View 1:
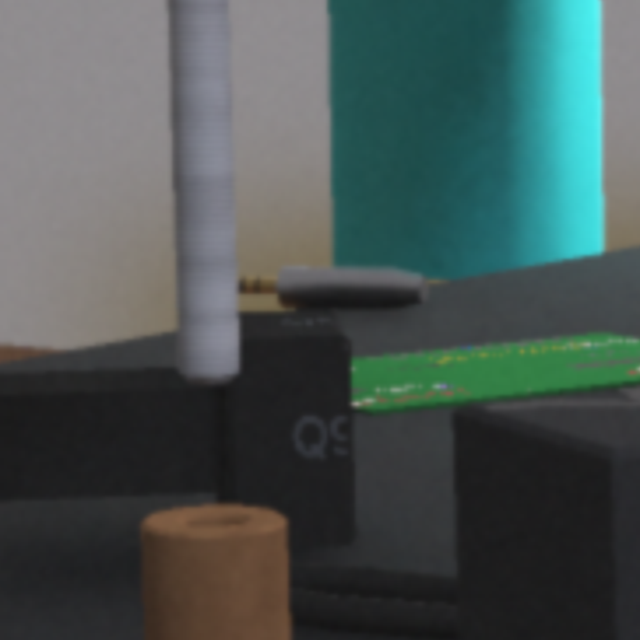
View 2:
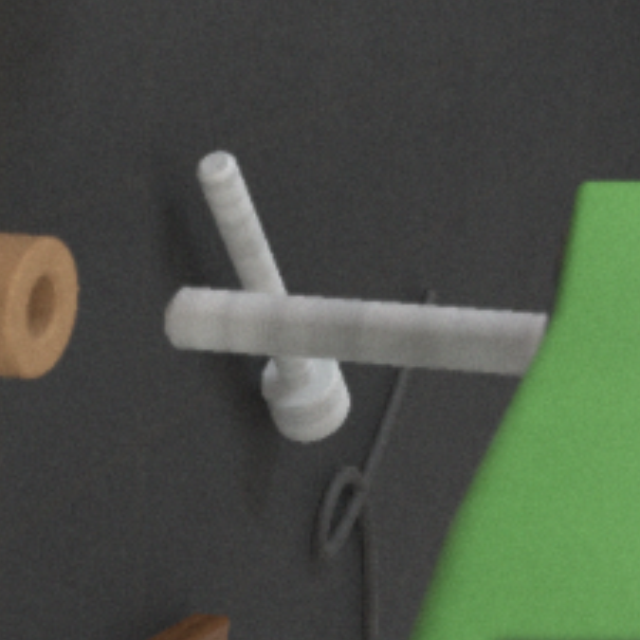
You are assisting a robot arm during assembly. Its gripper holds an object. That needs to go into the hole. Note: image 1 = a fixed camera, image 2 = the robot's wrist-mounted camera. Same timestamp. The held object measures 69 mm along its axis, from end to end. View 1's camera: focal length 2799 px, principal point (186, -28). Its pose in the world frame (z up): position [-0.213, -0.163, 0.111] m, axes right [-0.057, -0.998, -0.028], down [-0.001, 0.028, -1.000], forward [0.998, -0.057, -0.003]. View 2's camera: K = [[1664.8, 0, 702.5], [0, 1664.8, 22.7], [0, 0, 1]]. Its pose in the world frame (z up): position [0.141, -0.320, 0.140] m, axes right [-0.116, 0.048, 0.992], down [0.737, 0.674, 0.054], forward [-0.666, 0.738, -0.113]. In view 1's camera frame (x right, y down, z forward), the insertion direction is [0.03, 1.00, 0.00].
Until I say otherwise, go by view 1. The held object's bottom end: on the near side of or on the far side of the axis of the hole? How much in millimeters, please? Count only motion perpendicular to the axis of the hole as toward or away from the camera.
0.1 mm to the near side
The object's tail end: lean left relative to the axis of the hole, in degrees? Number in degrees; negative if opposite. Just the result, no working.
0
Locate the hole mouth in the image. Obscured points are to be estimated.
(213, 519)
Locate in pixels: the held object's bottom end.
(209, 380)
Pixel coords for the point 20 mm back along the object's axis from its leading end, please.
(203, 175)
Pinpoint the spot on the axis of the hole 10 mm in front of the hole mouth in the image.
(210, 416)
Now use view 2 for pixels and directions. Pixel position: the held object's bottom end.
(173, 316)
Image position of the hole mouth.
(45, 307)
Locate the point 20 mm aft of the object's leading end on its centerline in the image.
(366, 331)
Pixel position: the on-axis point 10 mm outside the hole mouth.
(139, 314)
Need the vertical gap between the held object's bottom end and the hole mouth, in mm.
13.5
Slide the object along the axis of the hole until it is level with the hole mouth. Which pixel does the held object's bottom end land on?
(45, 307)
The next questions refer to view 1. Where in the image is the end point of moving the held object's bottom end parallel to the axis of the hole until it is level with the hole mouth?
(213, 519)
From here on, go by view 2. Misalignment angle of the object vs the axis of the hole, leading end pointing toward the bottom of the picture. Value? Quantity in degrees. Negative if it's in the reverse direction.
0
